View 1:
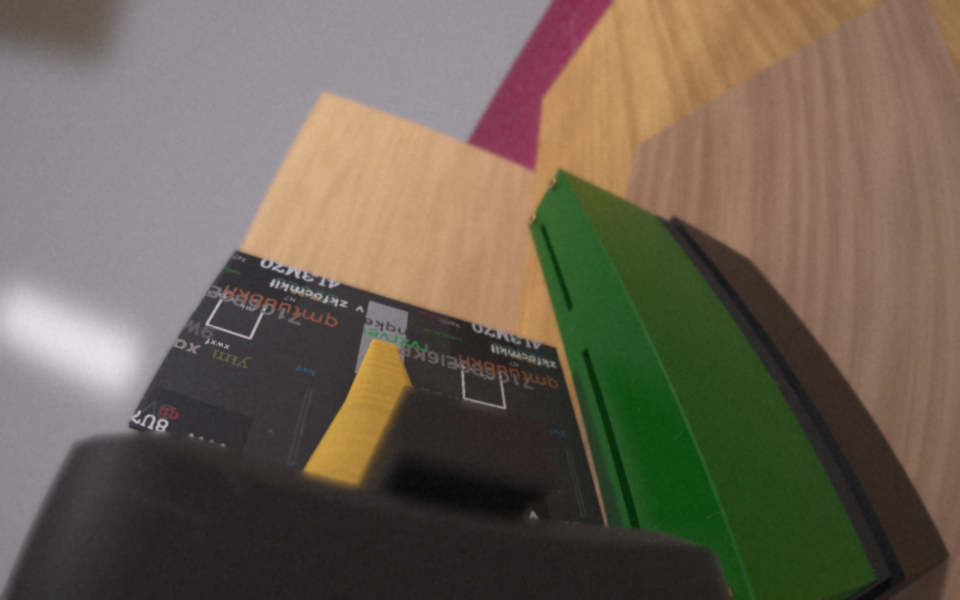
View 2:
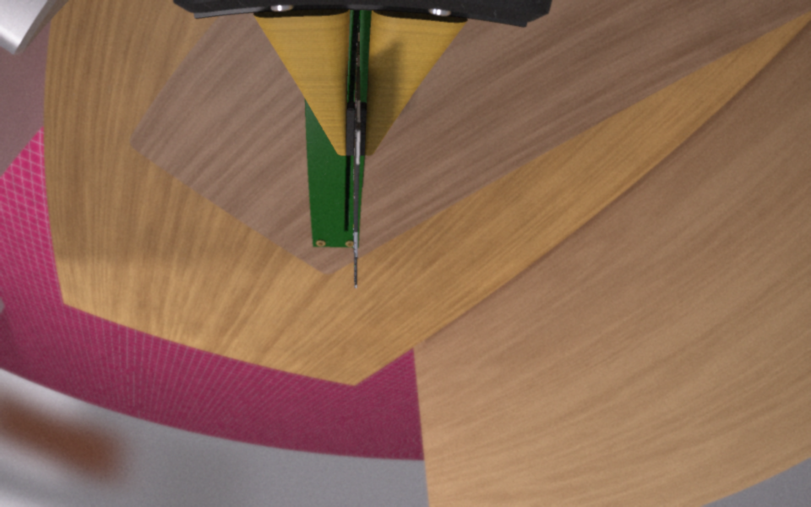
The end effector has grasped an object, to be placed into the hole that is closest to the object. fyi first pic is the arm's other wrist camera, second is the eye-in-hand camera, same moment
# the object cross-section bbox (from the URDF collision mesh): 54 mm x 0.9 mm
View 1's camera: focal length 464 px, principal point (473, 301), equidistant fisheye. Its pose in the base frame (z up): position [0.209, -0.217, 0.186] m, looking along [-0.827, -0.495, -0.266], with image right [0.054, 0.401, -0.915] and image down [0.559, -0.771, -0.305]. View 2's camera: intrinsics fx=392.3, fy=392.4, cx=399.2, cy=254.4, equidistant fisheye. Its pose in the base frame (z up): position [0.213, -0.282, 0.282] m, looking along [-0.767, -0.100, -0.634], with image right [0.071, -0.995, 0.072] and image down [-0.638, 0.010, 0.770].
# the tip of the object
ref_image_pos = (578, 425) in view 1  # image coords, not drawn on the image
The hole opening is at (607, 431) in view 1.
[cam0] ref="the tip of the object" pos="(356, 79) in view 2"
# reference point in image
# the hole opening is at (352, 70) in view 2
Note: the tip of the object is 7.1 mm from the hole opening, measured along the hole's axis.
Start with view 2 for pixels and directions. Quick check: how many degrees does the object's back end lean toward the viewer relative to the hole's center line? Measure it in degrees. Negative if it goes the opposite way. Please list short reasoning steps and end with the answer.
If it were straight, the object would be seen about 25° from end-on
It's seen about 24° from end-on
Its back end leans 25 - 24 = 1° toward the viewer, so its tip points away from the viewer
Answer: 1

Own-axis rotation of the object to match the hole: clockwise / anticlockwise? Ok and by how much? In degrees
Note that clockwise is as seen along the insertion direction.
1° clockwise

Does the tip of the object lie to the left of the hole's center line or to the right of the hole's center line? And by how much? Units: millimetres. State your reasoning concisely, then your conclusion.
Tip at (356, 79), hole at (352, 70)
Gap along the axis ≈ 7.1 mm
Pushed straight in, it lands at (356, 73)
Its miss has a component of 4.0 px to the right
Scale that way ≈ 2.32 px/mm
Offset = 4.0 / 2.32 = 1.7 mm
Answer: 1.7 mm right

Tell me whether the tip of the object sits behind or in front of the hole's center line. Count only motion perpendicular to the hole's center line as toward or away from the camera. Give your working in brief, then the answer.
View 2: tip at (356, 79), hole at (352, 70)
View 1: tip at (578, 425), hole at (607, 431)
Let g be the gap along the axis, d the offset away from view 2's camera, and s the offset to the right in view 2
s ≈ 1.7 mm
In view 2 it looks 4.0 mm out along the axis: 0.4 g + 0.92 d - 0.01 s = 4.0
In view 1 it looks 7.0 mm out along the axis: 0.81 g + 0.41 d + 0.42 s = 7.0
Solving: g = 7.1 mm, d = 1.3 mm
Answer: behind

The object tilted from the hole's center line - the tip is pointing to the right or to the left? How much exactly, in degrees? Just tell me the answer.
1° left
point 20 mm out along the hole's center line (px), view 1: (533, 414)
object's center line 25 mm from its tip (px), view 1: (477, 403)
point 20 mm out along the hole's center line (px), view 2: (351, 90)
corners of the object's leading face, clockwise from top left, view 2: (357, 22), (359, 22), (355, 130), (353, 130)
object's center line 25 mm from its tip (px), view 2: (356, 107)
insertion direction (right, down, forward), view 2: [-0.07, -0.77, 0.63]
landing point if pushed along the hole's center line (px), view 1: (602, 431)
